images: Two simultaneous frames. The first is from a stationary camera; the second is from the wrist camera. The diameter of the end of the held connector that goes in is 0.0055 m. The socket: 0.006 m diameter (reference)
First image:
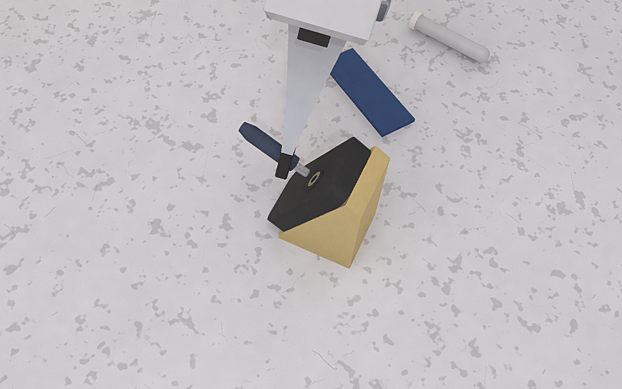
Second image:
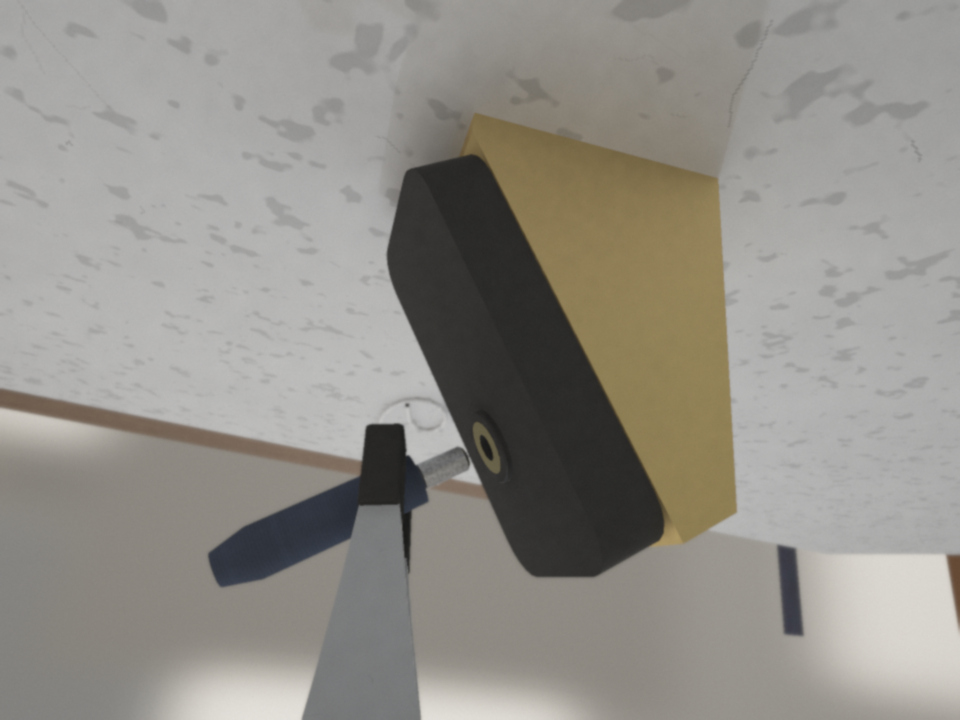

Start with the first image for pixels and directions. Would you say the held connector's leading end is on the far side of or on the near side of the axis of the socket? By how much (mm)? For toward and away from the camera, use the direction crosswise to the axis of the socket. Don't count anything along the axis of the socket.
0.0 mm

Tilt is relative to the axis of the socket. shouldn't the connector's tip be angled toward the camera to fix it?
yes

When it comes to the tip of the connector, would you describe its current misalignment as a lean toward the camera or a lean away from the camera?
Away

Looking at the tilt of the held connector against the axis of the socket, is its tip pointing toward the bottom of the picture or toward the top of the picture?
up

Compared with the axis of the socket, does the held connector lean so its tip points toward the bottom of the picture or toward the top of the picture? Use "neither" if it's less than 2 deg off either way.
up
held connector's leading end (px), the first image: (308,174)
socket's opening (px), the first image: (313,178)
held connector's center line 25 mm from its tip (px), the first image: (276,151)
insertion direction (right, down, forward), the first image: [0.76, 0.60, 0.27]
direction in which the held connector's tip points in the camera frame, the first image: [0.78, 0.55, 0.31]
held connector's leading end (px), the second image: (466,456)
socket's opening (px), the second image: (486,447)
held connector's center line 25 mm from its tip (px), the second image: (352,507)
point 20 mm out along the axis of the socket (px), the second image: (399,485)
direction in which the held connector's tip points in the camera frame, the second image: [0.88, -0.35, 0.30]
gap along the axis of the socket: 4.9 mm
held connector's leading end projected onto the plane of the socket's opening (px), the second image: (486,447)
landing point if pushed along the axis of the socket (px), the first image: (313,178)

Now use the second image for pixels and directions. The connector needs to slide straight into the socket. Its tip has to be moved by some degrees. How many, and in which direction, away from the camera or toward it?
3 degrees, away from the camera.

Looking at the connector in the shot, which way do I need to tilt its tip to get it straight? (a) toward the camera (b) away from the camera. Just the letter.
b

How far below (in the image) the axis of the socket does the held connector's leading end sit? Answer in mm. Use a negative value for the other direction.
0.0

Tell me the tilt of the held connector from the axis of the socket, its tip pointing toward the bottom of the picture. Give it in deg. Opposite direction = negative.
-1

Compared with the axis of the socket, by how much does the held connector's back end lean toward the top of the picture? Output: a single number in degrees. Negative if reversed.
-1
